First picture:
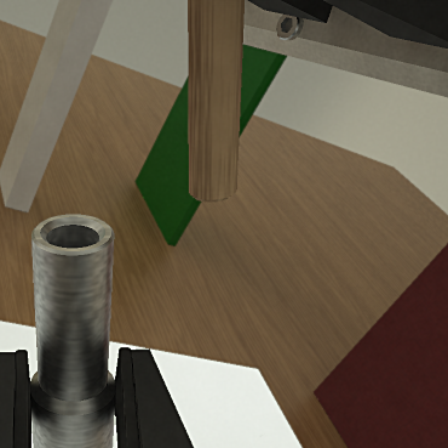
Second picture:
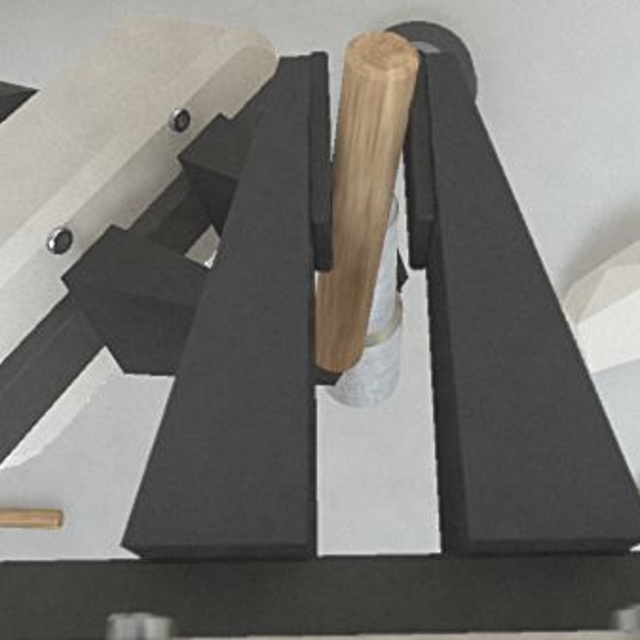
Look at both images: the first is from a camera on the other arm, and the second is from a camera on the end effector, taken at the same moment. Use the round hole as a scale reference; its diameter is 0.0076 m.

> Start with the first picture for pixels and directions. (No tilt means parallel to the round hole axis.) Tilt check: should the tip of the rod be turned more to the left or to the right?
left
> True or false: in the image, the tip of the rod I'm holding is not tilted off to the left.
True
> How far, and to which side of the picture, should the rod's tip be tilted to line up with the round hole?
7° to the left
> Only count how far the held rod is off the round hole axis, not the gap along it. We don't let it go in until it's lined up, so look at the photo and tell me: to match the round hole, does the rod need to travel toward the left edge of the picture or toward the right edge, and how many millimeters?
Toward the left edge, 20 mm
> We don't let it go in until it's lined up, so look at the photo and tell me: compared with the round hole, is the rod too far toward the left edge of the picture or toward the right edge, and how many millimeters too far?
Toward the right edge, 20 mm
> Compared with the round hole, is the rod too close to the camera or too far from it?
Too far
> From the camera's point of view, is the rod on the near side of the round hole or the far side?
The far side.
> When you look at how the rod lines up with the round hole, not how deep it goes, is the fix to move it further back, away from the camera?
No
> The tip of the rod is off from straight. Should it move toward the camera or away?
away
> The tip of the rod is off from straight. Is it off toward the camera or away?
toward
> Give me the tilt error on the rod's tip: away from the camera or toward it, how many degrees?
Toward the camera, 2°
